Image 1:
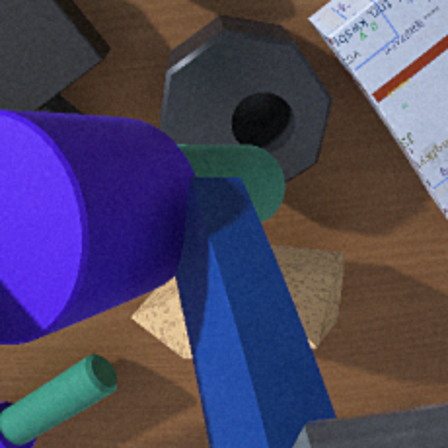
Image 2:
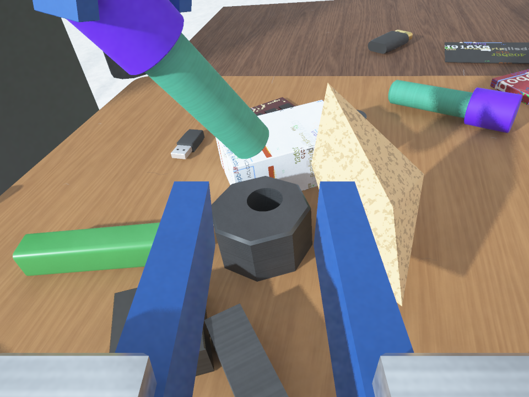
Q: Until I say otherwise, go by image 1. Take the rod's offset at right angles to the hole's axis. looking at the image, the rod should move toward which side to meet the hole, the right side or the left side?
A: the right side
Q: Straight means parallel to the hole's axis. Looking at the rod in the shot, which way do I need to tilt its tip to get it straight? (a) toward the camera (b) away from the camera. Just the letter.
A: a
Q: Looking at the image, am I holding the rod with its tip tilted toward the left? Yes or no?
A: No
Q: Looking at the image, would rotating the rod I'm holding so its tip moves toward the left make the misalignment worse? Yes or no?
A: No
